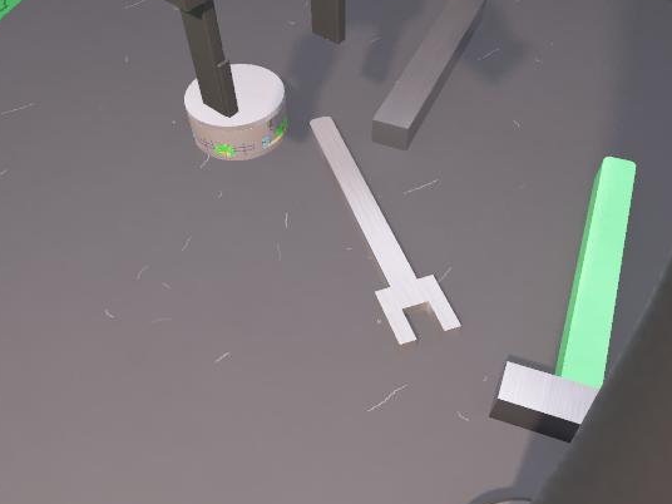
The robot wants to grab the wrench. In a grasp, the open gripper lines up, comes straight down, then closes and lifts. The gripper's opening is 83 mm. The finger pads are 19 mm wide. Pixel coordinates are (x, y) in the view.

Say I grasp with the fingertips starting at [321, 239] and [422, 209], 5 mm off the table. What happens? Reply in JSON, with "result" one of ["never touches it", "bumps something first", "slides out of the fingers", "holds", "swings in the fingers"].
{"result": "holds"}
